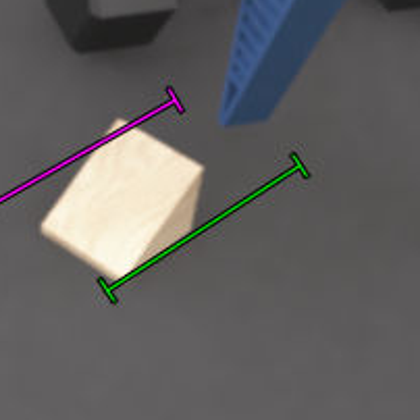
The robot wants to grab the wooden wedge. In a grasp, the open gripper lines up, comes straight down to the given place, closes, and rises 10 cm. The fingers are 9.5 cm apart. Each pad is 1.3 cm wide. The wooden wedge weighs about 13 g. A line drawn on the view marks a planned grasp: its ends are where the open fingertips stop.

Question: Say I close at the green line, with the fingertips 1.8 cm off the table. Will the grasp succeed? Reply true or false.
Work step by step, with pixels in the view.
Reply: Open fingertips: [107, 290] and [299, 165]
Way in: clear.
Between the pads: nothing. They close 0.5 cm to the side of it.
Answer: false
